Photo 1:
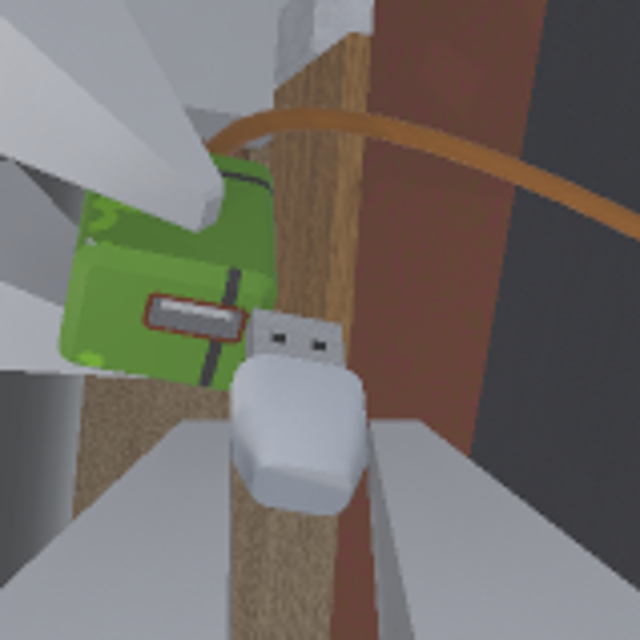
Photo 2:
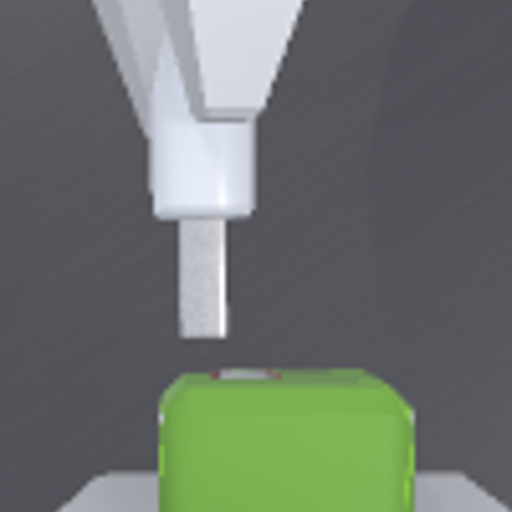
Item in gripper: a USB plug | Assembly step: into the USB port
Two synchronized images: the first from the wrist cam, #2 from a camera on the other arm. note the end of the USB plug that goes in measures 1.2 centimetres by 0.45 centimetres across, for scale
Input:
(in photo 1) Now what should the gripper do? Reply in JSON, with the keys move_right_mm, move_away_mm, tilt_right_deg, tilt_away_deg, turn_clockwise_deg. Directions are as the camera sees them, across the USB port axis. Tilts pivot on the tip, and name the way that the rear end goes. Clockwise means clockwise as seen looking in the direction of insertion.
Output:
{"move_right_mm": -13.1, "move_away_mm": 0.8, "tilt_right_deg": 0, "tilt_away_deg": 0, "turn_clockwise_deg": 0}
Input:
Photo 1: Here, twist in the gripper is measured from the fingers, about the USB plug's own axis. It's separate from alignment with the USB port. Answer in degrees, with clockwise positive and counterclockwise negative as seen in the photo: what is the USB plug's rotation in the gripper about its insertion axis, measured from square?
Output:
+13.7°
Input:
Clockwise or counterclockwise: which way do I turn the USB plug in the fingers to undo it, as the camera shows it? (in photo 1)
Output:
counterclockwise
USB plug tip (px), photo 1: [293, 328]
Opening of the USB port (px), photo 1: [195, 318]
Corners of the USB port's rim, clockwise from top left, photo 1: [153, 296], [243, 313], [235, 339], [147, 323]
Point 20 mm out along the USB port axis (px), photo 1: [190, 418]
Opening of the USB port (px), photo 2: [245, 374]
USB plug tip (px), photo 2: [203, 335]
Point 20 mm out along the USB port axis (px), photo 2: [243, 159]
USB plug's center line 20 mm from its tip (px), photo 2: [202, 137]
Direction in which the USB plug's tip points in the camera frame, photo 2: [0.01, 1.00, 0.04]
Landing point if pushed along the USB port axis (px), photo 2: [204, 367]
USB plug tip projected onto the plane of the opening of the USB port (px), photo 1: [292, 313]
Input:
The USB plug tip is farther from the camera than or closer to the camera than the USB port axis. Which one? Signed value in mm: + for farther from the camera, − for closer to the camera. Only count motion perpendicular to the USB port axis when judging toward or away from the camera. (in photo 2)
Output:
12
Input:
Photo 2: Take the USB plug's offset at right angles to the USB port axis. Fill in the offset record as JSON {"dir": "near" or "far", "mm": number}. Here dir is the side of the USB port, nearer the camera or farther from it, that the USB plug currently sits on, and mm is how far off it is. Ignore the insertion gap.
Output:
{"dir": "far", "mm": 12}
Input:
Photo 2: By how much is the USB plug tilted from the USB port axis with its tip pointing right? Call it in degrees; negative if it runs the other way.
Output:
0.0
